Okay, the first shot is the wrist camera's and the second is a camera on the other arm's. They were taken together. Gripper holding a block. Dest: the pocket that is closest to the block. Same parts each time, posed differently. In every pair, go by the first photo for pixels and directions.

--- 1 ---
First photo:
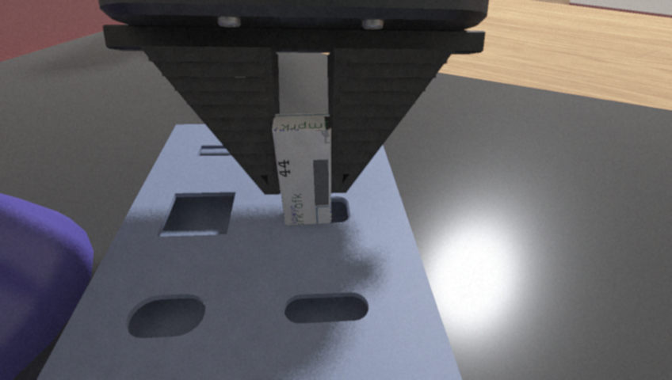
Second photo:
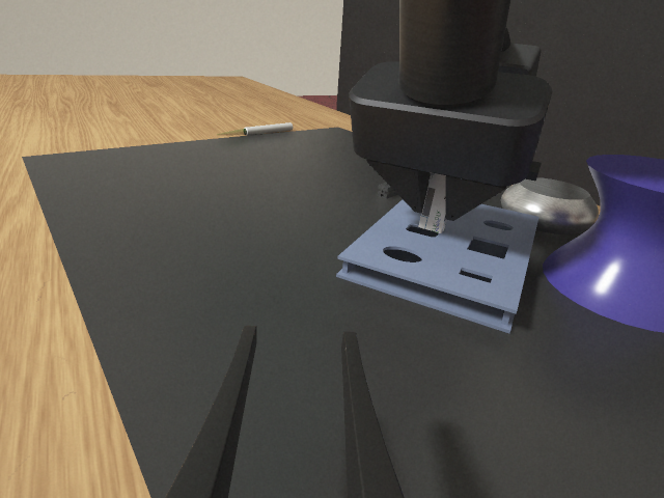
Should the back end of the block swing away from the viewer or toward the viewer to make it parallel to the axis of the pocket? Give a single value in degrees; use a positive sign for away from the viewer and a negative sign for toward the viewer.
4
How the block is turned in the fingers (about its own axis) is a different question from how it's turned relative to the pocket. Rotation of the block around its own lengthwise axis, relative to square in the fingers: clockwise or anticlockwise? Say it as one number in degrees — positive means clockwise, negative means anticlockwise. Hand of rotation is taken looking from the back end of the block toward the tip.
0
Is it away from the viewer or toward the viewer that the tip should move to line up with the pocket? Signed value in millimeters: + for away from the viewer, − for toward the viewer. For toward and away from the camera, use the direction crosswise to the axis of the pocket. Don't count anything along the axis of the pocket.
3.9
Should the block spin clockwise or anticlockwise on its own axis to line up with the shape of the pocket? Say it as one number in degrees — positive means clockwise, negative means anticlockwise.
0
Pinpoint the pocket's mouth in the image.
(320, 209)
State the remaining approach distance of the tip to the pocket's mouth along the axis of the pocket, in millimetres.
0.9 mm

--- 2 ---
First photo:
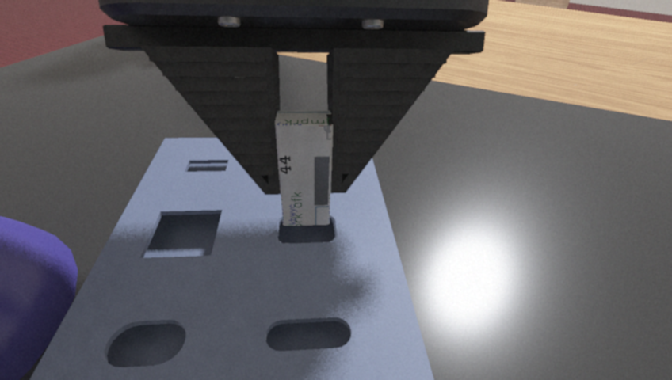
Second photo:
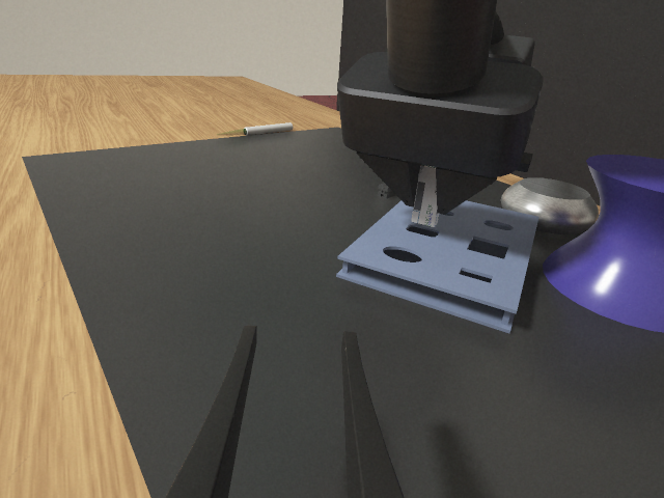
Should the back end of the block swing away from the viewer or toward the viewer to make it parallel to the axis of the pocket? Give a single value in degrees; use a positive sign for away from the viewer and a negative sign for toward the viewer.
0
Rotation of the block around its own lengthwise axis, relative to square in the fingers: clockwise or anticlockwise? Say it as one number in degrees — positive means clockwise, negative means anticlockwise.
0
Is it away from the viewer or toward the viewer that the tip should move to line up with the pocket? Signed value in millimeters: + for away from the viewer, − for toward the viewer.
0.0
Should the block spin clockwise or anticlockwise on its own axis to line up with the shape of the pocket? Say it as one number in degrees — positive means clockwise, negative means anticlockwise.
0
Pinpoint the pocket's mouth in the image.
(306, 228)
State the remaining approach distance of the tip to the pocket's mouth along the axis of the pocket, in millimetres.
5.6 mm

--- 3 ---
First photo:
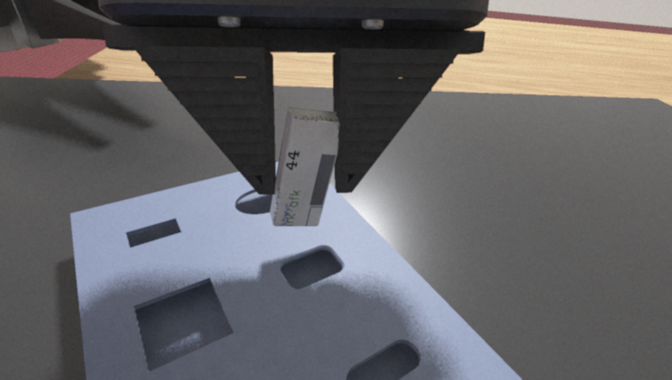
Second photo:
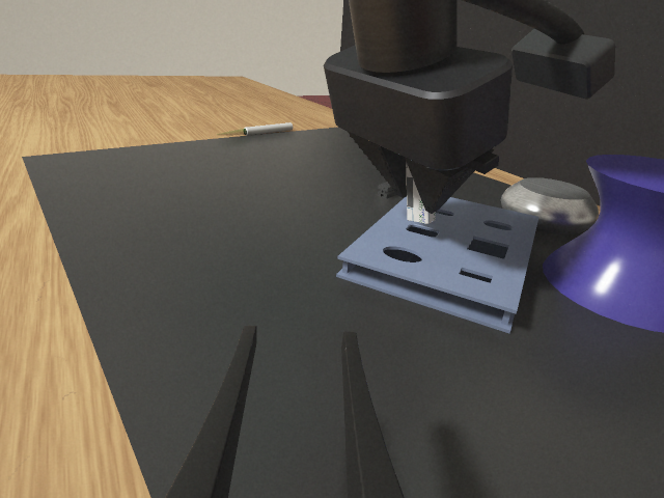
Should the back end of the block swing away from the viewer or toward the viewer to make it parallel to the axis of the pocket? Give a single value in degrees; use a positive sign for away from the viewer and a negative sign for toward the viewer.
-5
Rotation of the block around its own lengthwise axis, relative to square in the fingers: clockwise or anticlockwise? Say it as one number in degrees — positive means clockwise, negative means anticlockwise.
-13
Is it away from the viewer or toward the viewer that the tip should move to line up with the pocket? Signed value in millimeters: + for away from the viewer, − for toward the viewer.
-10.2
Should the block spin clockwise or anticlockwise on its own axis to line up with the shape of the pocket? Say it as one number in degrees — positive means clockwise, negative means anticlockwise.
-16
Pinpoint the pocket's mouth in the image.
(311, 265)
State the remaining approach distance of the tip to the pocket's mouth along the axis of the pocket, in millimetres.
11.8 mm

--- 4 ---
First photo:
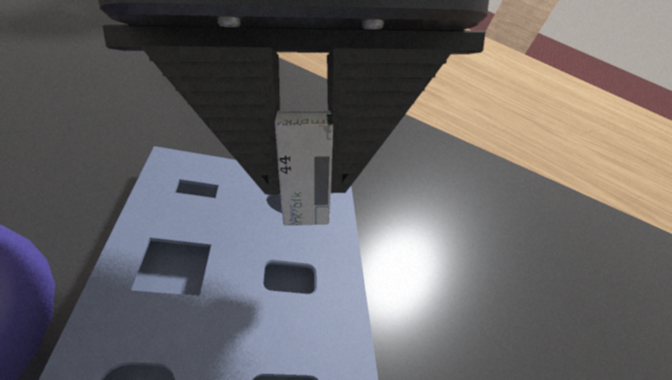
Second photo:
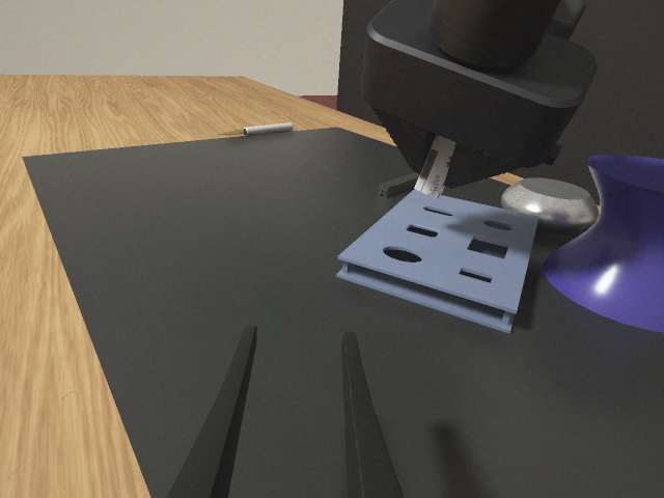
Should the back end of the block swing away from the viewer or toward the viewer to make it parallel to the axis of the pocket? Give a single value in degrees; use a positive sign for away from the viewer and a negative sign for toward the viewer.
-2
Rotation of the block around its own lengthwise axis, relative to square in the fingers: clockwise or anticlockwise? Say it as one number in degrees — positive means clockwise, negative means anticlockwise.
0
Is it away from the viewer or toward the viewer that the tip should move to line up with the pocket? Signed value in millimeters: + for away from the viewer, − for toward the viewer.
-5.6
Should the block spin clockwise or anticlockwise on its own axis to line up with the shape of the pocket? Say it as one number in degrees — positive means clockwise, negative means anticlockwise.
0
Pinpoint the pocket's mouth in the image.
(290, 276)
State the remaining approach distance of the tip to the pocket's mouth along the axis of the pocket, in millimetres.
28.2 mm

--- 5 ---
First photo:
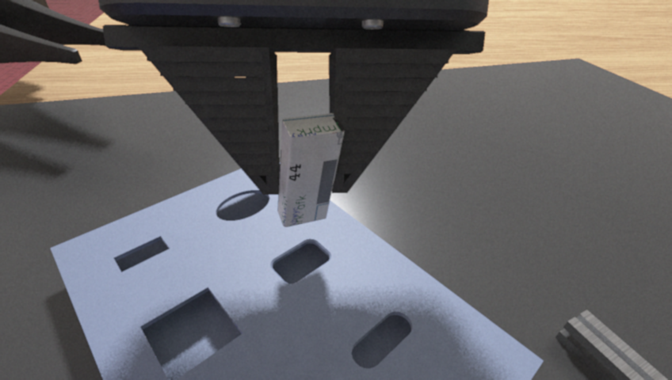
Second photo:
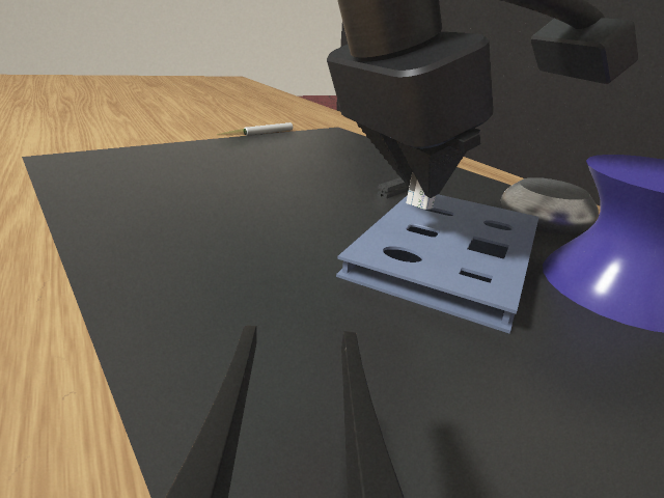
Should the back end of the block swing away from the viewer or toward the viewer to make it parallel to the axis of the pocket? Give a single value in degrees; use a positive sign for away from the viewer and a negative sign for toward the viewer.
7
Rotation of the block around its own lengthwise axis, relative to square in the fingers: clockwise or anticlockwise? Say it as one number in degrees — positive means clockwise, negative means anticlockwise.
-18
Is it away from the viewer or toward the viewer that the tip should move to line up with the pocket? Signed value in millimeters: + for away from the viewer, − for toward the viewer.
-5.7
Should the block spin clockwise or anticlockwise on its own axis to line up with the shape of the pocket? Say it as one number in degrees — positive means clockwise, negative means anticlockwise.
-19
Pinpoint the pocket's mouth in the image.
(301, 260)
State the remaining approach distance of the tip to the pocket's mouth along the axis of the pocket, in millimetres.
17.4 mm
